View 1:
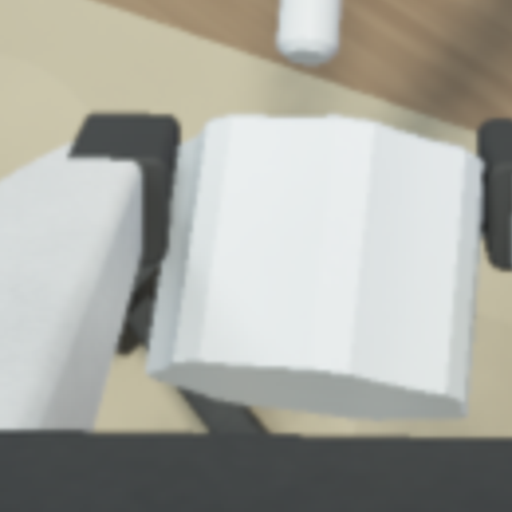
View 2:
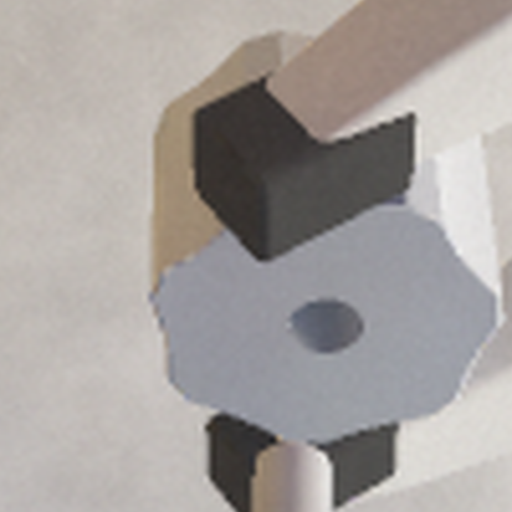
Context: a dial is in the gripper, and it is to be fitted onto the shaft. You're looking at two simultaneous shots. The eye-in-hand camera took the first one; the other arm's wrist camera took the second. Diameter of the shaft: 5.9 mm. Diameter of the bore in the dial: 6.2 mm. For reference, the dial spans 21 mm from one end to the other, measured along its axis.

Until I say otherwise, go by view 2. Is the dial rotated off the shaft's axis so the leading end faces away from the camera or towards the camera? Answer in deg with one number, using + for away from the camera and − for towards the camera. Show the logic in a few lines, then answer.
Leading end at (325, 326)
10 mm back along its center line: (321, 243)
If it were straight, that would be at (324, 239)
The difference has a component of 3.6 px away from the camera
At about 8.19 px/mm, that's 3.6 / 8.19 = 0.4 mm
Its rear end leans asin(0.4 / 10) = 2° that way, so its leading end points towards the camera
Answer: -2
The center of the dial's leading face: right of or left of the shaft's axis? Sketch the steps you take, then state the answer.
Leading end at (325, 326), shaft at (292, 457)
Gap along the axis ≈ 10.9 mm
Pushed straight on, it lands at (326, 429)
Its miss has a component of 34.8 px right
Scale that way ≈ 12.59 px/mm
Offset = 34.8 / 12.59 = 2.8 mm
Answer: right
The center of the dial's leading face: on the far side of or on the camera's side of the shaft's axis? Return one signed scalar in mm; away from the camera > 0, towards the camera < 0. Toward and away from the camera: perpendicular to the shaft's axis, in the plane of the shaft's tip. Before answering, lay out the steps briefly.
View 2: leading end at (325, 326), shaft at (292, 457)
View 1: leading end at (335, 160), shaft at (306, 57)
Let g be the gap along the axis, d the offset away from view 2's camera, and s the offset to the right in view 2
s ≈ 2.8 mm
In view 2 it looks 10.7 mm out along the axis: 0.78 g - 0.63 d + 0.01 s = 10.7
In view 1 it looks 3.4 mm across the axis (right is positive): -1.0 d - 0.03 s = 3.4
Solving: g = 10.9 mm, d = -3.5 mm
Answer: -3.5
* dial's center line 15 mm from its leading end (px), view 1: (317, 322)
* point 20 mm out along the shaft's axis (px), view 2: (292, 275)
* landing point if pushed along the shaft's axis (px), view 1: (343, 50)
